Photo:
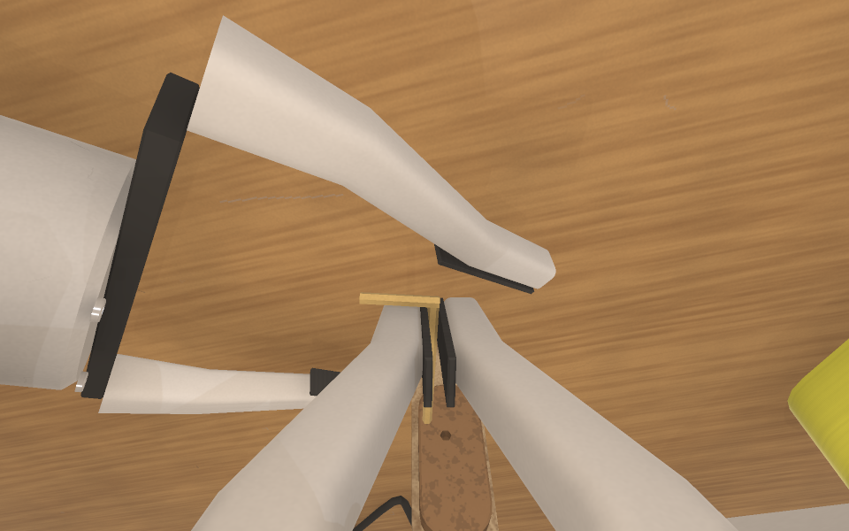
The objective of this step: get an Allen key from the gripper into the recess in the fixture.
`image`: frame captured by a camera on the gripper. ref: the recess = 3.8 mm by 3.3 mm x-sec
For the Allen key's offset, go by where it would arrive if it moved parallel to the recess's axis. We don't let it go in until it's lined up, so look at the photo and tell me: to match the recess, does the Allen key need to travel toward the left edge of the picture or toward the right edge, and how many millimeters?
Toward the right edge, 6.3 mm

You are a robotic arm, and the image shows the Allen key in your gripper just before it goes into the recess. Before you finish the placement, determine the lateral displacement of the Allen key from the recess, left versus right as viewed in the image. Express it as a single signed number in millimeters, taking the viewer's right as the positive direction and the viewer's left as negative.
-6.3 mm

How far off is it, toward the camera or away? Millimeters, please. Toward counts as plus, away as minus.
-1.0 mm

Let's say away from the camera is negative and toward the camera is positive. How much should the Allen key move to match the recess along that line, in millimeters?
+1.0 mm
